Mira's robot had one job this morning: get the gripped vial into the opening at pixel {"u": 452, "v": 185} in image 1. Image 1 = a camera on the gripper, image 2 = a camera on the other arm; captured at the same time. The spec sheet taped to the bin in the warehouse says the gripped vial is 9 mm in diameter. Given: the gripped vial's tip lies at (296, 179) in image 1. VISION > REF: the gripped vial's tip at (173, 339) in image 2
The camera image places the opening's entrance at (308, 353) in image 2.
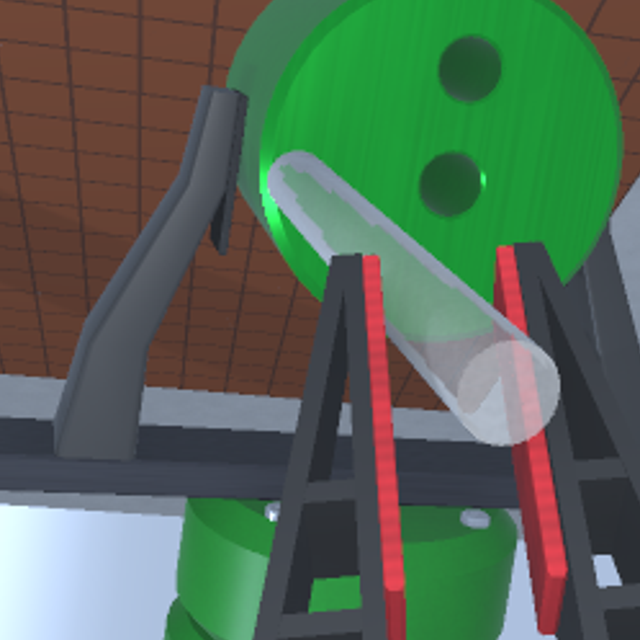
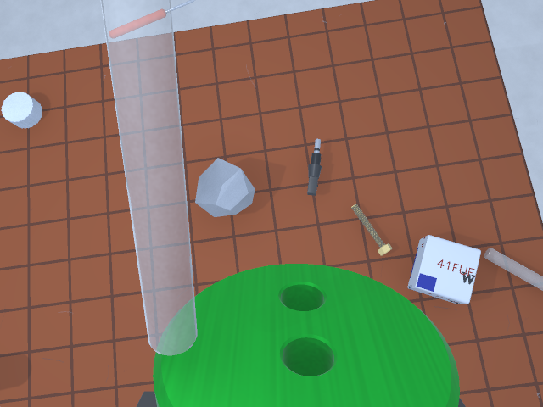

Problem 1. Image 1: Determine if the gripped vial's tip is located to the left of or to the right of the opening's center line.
left

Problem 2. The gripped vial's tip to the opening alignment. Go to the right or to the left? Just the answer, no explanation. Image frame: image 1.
right
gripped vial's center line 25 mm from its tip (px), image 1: (331, 215)
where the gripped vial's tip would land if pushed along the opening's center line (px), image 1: (290, 173)
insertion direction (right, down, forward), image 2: [0.00, 0.90, 0.43]
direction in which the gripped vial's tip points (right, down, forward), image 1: [-0.30, -0.17, 0.94]

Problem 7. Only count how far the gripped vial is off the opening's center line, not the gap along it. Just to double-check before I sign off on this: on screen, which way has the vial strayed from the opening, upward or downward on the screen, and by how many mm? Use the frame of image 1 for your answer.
Upward, 3.4 mm

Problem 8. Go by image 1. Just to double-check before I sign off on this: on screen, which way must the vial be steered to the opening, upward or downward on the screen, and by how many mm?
Downward, 3.4 mm
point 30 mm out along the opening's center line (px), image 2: (314, 217)

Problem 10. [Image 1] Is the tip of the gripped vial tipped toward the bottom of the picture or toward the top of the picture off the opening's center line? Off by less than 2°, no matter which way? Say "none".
none

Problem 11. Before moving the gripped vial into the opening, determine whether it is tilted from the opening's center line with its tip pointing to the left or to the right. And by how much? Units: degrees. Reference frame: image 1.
left, 0.6°
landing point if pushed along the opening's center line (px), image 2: (175, 358)
